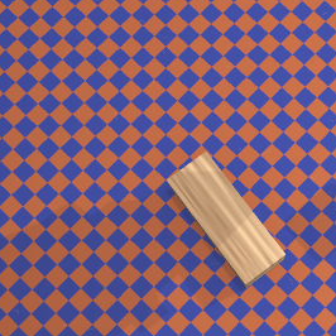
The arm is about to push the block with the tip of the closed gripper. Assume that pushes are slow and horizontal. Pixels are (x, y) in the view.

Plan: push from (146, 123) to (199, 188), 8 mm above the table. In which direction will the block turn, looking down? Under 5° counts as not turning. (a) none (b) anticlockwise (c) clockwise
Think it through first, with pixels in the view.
In the view, it goes mostly down.
The center of mass is at (226, 220).
The push's line passes through the center of mass.
Pushing down, through the center of mass, slides it with almost no turn.
Answer: a
